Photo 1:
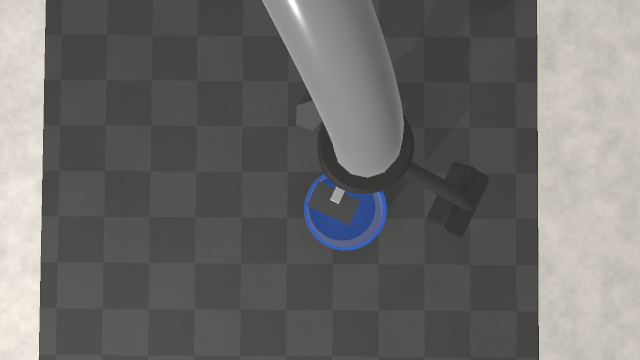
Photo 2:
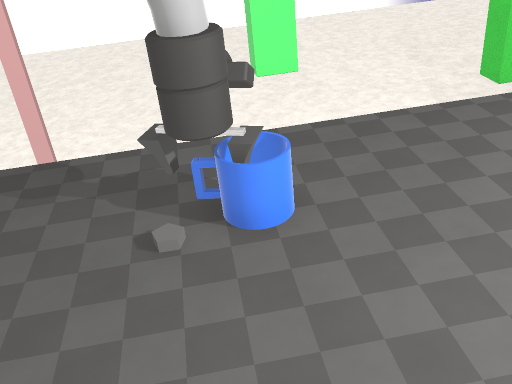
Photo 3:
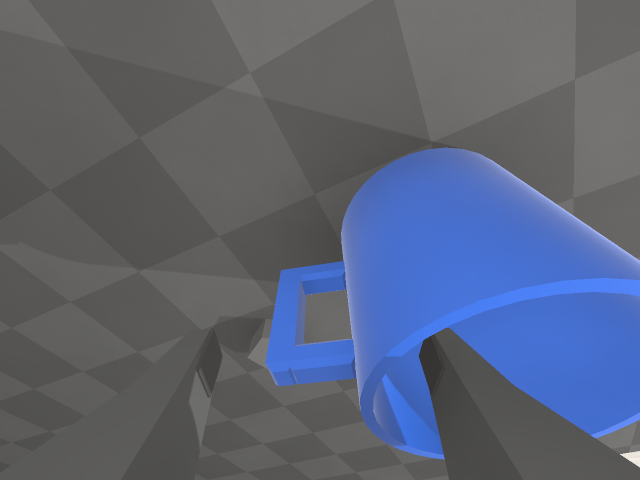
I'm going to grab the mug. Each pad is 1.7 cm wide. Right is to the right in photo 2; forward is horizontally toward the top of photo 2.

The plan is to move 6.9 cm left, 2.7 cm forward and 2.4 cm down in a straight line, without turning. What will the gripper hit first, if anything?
The mug
